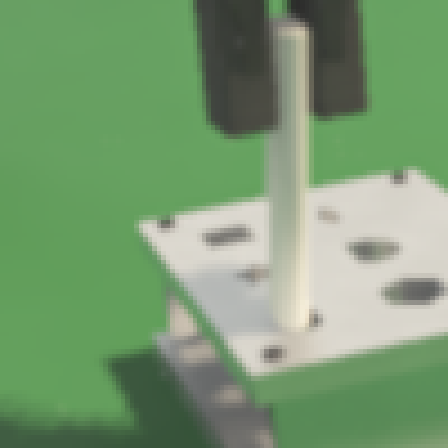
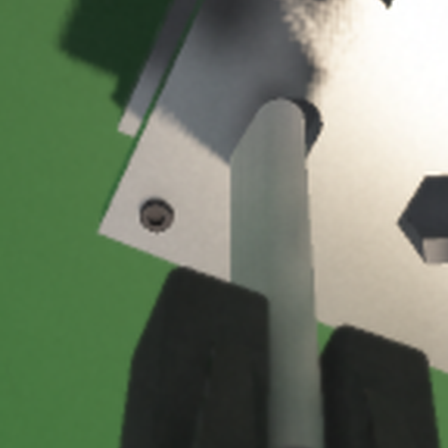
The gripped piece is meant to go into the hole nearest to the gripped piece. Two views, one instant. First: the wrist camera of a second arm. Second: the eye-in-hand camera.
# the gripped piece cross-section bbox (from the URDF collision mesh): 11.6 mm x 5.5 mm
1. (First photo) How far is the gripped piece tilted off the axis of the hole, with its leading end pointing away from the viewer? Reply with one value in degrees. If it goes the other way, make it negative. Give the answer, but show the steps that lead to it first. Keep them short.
If it were straight, the gripped piece would be seen about 67° from end-on
It's seen about 63° from end-on
Its back end leans 67 - 63 = 4° toward the viewer, so its leading end points away from the viewer
Answer: 4
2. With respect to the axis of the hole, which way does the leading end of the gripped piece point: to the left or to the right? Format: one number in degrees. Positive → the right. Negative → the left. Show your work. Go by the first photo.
Leading end at (288, 315)
50 mm back along its center line: (286, 53)
If it were straight, that would be at (260, 50)
The difference has a component of 24.6 px to the right
At about 5.82 px/mm, that's 24.6 / 5.82 = 4.2 mm
Its back end leans asin(4.2 / 50) = 5° that way, so its leading end points to the left
Answer: -5
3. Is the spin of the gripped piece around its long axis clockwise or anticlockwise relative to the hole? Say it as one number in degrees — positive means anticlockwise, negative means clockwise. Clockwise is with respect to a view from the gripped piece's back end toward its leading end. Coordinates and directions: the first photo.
-3
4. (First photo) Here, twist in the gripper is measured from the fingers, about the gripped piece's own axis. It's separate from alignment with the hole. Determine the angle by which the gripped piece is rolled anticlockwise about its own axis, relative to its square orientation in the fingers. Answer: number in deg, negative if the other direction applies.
-6
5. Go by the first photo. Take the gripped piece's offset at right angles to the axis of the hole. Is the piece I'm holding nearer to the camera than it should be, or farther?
It's nearer than it should be.
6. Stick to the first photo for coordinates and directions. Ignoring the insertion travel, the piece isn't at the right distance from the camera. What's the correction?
Move it farther from the camera.
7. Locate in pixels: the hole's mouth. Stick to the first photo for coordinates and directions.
(300, 316)
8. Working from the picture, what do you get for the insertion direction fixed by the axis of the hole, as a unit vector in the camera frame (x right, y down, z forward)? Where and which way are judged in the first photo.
[0.09, 0.92, 0.38]
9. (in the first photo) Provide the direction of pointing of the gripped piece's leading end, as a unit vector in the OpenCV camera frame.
[0.00, 0.90, 0.43]
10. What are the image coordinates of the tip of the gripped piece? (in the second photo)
(267, 140)
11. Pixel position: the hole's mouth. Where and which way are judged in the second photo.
(284, 145)
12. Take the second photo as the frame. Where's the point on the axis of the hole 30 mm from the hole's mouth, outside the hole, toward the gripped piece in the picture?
(284, 286)
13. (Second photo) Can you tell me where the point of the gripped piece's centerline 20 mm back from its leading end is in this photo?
(269, 246)
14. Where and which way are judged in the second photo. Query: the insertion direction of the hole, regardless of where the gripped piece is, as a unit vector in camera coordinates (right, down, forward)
[0.00, -0.61, 0.79]
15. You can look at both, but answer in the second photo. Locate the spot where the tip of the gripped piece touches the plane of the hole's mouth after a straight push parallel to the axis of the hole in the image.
(267, 138)
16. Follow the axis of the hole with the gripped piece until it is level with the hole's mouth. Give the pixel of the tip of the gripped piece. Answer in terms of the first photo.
(288, 318)
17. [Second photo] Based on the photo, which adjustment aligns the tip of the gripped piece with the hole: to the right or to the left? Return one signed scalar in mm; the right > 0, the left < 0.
2.0
